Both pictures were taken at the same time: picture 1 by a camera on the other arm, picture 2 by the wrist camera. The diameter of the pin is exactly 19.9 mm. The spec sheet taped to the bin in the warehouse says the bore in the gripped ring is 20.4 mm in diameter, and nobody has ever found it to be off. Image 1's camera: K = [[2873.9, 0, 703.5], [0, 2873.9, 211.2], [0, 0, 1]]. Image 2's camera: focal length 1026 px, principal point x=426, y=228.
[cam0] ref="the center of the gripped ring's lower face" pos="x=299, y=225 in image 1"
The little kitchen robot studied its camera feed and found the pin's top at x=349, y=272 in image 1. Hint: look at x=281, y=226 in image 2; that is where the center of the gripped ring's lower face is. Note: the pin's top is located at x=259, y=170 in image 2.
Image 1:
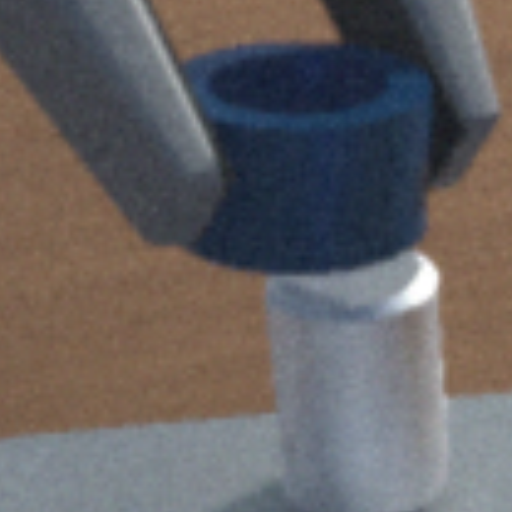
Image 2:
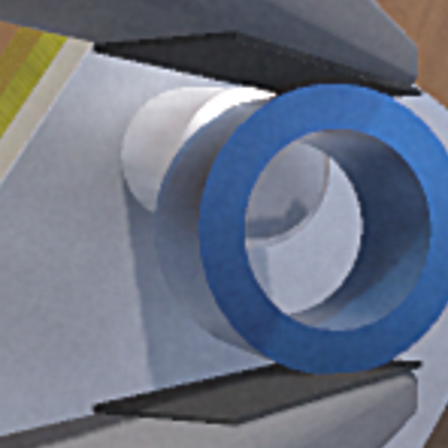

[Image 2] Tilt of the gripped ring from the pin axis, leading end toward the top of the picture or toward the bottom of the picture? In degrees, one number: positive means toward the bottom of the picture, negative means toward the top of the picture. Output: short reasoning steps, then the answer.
Leading end at x=281, y=226
10 mm back along its center line: x=314, y=228
If it were straight, that would be at x=316, y=238
The difference has a component of 9.0 px toward the top of the picture
At about 9.31 px/mm, that's 9.0 / 9.31 = 1.0 mm
Its back end leans asin(1.0 / 10) = 6° that way, so its leading end points toward the bottom of the picture
=> 6
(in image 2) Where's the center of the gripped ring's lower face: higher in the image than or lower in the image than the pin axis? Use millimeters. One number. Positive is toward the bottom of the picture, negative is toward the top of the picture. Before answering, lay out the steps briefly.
Leading end at x=281, y=226, pin at x=259, y=170
Gap along the axis ≈ 8.0 mm
Pushed straight on, it lands at x=256, y=219
Its miss has a component of 48.1 px toward the bottom of the picture
Scale that way ≈ 8.17 px/mm
Offset = 48.1 / 8.17 = 5.9 mm
=> 5.9
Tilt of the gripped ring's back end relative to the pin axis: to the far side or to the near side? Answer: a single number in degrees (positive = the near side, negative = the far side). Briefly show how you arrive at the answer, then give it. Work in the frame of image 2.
If it were straight, the gripped ring would be seen about 23° from end-on
It's seen about 21° from end-on
Its back end leans 23 - 21 = 2° to the near side, so its leading end points to the far side
=> 2
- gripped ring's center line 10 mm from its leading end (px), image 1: x=298, y=143
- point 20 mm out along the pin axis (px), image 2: x=327, y=183
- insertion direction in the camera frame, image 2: [-0.49, -0.12, 0.86]
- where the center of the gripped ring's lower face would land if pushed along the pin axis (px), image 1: x=304, y=287
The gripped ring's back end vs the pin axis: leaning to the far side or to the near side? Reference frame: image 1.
far side
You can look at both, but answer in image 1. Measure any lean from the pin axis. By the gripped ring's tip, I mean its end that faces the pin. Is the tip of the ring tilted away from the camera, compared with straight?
No
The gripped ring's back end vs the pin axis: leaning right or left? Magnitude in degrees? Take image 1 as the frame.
right, 5°
